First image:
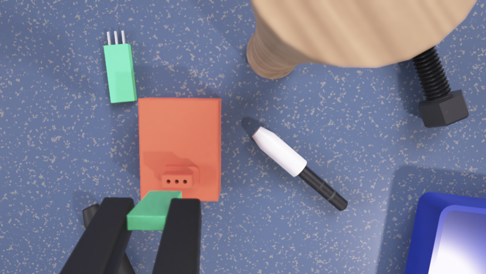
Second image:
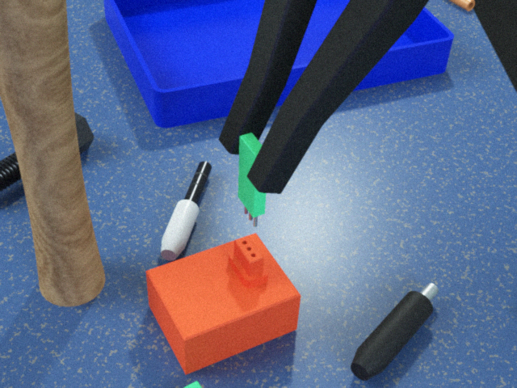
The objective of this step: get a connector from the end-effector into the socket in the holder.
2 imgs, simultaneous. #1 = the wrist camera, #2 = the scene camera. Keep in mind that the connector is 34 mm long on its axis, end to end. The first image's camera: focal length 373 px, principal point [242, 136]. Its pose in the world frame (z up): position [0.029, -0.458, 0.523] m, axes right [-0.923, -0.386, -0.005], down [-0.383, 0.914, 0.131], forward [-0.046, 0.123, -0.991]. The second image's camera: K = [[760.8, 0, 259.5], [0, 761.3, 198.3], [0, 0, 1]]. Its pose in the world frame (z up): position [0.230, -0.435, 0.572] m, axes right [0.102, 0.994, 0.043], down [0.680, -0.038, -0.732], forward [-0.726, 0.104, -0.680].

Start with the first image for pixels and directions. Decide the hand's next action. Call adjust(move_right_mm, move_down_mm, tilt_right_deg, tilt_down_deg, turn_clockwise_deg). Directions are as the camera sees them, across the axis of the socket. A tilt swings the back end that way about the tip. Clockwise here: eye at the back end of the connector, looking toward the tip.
adjust(0.0, -0.1, 0, 0, 0)
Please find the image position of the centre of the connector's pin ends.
[169, 191]
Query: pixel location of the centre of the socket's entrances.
[176, 181]
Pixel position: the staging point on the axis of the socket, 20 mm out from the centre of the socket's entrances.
[166, 195]
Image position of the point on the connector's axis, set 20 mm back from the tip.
[157, 208]
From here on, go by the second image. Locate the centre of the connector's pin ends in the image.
[250, 219]
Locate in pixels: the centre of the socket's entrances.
[249, 248]
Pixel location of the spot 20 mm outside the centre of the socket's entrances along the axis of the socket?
[250, 208]
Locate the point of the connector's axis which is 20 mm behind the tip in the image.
[252, 176]
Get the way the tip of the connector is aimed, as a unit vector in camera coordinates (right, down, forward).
[-0.04, 0.73, 0.68]
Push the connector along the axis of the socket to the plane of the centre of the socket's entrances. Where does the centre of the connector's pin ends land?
[249, 248]
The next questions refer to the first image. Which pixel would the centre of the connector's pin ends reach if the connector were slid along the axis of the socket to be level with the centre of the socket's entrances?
[176, 182]
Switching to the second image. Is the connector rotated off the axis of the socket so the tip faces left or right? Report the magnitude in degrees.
0°
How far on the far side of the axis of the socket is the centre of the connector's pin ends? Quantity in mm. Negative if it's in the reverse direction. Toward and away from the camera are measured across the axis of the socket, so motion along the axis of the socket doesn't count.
0.1
